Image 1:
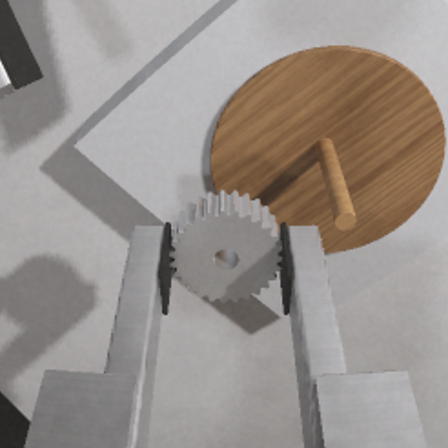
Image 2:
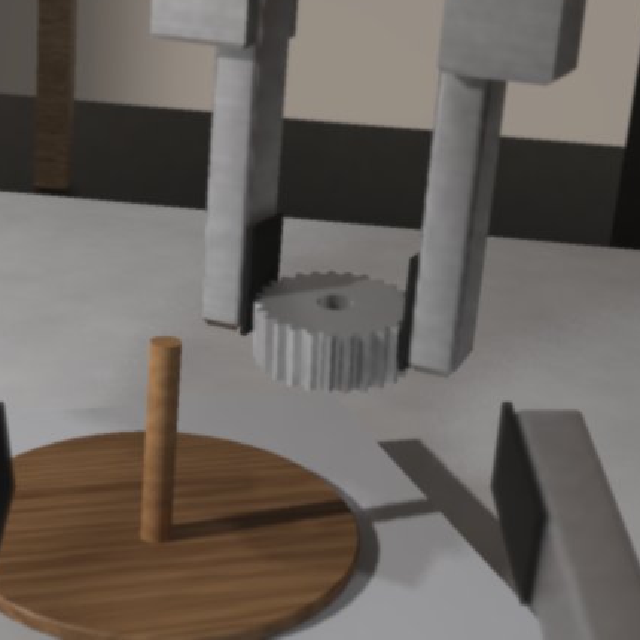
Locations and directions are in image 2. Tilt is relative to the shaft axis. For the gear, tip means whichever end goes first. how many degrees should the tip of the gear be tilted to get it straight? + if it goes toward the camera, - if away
+6°

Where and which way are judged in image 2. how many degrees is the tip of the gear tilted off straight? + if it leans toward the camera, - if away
-6°

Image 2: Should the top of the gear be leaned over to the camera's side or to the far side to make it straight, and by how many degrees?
To the far side, 6 degrees.

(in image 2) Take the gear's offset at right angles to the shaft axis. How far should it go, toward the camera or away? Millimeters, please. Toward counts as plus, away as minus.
-12 mm

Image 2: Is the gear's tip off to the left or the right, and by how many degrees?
The right, 3°

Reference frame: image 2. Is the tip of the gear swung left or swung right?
It's swung right.

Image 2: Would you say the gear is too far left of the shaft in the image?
No

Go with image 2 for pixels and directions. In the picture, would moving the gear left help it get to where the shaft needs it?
Yes

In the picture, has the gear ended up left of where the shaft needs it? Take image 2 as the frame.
No
